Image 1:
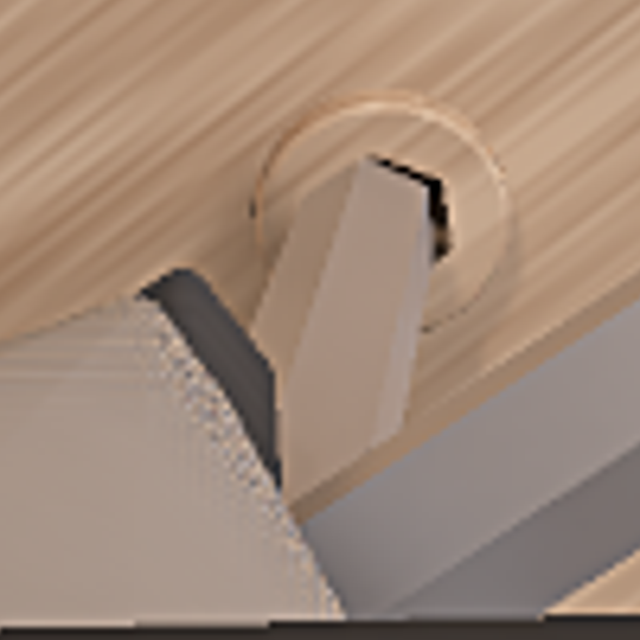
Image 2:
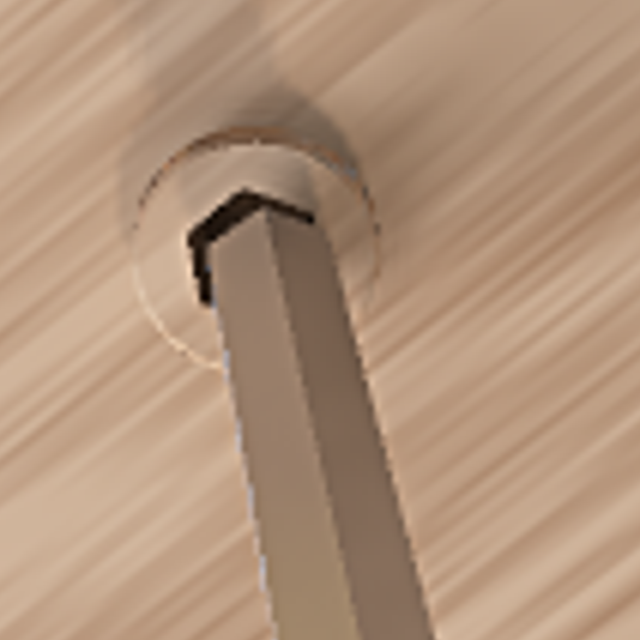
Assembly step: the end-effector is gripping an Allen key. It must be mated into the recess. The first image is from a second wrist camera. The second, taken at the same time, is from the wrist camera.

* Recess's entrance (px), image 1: (383, 225)
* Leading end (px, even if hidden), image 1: (369, 224)
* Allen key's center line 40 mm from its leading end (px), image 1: (310, 427)
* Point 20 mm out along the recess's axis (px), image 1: (408, 381)
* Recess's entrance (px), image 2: (255, 258)
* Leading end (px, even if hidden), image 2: (270, 267)
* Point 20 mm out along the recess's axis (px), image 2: (241, 364)
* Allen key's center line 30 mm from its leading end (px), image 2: (329, 539)
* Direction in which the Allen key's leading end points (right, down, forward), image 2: [-0.14, -0.42, 0.90]
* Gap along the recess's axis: 0.7 mm
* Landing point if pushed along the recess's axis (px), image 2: (270, 263)
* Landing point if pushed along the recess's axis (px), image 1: (368, 219)

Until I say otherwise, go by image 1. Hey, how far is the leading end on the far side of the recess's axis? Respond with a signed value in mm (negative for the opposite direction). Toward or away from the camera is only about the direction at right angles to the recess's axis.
-0.4

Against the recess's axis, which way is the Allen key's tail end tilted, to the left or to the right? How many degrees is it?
Left, 5°

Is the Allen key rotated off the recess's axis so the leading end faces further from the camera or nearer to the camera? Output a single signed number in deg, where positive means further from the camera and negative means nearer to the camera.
11

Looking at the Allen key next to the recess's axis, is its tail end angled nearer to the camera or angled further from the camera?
Nearer

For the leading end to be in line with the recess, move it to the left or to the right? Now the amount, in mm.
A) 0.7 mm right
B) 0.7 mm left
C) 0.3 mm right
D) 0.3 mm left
A

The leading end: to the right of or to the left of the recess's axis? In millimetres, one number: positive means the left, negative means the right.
0.7
